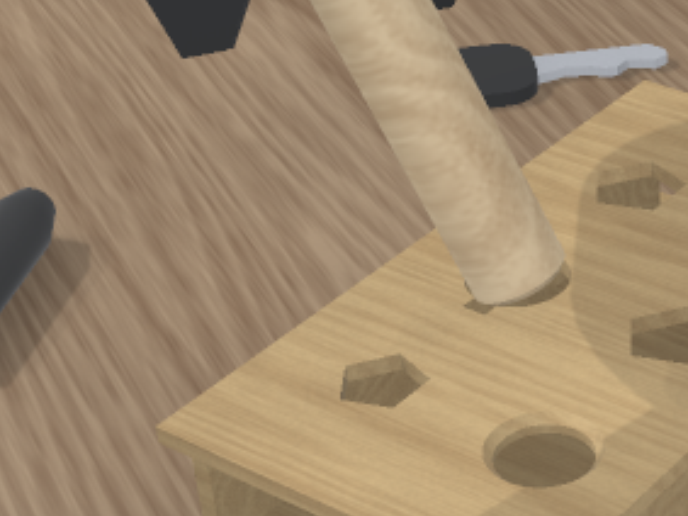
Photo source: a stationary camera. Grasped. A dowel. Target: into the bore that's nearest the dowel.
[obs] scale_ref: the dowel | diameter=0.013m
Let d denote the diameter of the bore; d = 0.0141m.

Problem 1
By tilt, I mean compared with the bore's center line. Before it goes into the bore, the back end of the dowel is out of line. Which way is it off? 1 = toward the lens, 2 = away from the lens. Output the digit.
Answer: 2
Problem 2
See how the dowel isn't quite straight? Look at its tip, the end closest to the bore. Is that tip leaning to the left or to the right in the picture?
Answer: Right
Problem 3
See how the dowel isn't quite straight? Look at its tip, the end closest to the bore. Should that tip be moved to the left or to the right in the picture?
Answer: Left
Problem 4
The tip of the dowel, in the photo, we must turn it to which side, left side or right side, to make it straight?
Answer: left
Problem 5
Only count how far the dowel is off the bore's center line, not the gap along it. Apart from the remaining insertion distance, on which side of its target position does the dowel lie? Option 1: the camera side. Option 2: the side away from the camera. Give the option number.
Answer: 2
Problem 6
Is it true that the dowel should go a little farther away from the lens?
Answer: No
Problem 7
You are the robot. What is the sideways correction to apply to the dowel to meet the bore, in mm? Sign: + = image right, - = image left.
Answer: +1.1 mm
